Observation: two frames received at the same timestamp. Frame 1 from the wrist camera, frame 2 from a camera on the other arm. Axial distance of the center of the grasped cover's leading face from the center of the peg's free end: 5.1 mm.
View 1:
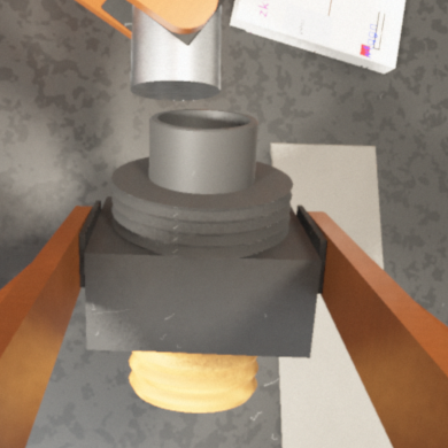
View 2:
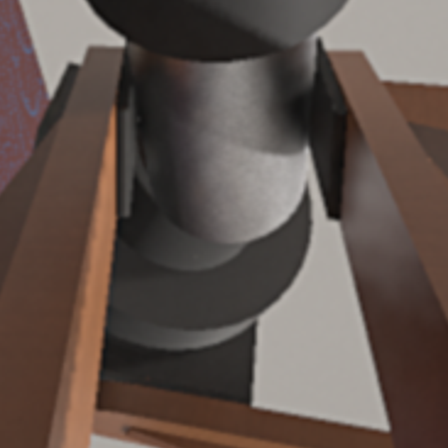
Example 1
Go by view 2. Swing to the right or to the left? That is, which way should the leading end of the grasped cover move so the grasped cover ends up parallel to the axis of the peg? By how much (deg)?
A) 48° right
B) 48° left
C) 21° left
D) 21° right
C
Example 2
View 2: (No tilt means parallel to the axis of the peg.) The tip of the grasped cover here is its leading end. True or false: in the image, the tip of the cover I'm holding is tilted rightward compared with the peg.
True
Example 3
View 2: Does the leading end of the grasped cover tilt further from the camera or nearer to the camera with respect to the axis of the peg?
nearer
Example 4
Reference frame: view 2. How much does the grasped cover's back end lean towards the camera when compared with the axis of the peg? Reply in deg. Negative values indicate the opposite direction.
-3
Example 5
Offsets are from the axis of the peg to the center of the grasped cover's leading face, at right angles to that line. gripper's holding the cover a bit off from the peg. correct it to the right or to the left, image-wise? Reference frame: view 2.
to the right
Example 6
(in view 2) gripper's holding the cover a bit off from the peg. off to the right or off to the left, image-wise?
to the left
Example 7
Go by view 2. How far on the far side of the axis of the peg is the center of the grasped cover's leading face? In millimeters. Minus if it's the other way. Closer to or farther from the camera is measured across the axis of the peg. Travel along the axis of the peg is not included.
6.3
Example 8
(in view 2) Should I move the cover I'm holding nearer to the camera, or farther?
I should move it nearer.
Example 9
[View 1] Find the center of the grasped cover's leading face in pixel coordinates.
[203, 118]
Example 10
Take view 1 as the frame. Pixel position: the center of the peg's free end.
[175, 91]
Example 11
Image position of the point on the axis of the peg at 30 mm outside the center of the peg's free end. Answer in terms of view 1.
[171, 240]
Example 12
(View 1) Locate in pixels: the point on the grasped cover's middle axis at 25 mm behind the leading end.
[199, 230]
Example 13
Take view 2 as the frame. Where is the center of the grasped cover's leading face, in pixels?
[211, 147]
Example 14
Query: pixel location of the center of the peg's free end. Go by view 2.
[227, 171]
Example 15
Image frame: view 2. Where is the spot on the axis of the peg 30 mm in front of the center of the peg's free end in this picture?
[231, 277]
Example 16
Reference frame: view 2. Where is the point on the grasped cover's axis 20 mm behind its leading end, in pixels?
[162, 212]
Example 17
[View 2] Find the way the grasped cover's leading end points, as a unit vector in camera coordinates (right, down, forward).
[0.30, -0.52, -0.80]
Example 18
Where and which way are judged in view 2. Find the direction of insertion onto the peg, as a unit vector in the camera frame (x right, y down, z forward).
[-0.07, -0.58, -0.81]
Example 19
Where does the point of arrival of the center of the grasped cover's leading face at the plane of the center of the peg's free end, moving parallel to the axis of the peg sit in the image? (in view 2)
[210, 126]
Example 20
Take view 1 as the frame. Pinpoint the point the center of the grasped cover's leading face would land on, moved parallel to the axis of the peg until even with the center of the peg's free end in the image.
[204, 94]
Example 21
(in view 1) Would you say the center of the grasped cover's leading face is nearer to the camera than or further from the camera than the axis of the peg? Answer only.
further
